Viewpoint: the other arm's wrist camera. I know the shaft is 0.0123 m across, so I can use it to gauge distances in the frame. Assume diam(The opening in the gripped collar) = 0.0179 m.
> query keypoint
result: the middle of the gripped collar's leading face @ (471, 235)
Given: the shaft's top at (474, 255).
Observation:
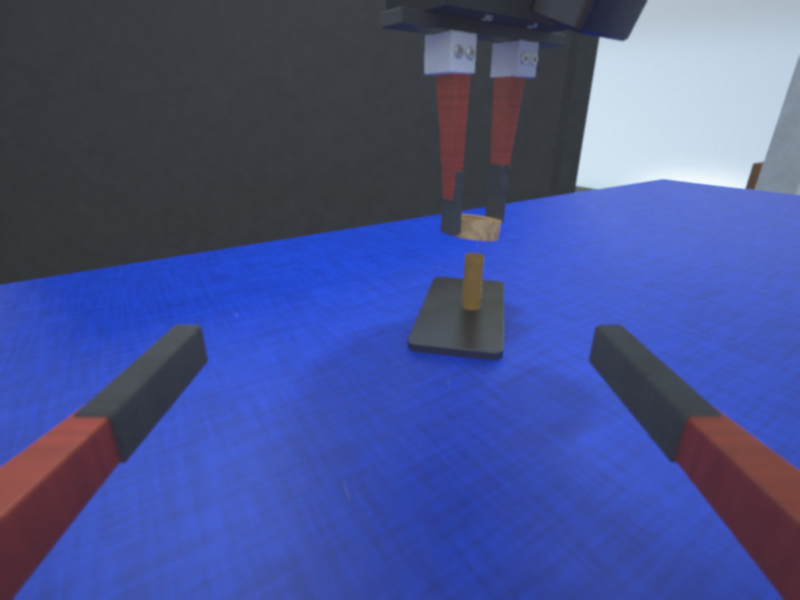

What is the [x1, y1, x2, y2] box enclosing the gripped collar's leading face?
[446, 230, 497, 241]

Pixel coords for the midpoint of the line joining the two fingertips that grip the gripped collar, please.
(473, 227)

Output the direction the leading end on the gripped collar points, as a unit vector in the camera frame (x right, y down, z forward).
[-0.11, 0.94, 0.32]

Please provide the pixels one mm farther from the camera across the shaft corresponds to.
0.5

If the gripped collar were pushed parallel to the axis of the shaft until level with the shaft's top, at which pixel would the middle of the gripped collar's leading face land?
(470, 256)

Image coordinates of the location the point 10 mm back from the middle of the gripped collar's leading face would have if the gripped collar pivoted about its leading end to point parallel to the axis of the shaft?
(473, 219)

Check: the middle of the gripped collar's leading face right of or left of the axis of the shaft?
Left

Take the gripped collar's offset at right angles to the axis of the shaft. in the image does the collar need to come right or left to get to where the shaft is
right

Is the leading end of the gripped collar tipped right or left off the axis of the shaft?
Left

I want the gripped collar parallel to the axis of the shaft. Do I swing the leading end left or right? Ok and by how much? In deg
Right, 6 degrees

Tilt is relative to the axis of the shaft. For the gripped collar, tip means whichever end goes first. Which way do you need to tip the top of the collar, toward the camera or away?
toward

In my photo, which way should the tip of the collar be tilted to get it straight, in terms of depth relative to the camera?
Away from the camera

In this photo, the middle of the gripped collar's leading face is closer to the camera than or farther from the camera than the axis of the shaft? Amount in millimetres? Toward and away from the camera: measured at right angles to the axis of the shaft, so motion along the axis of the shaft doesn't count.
Closer, 2.9 mm
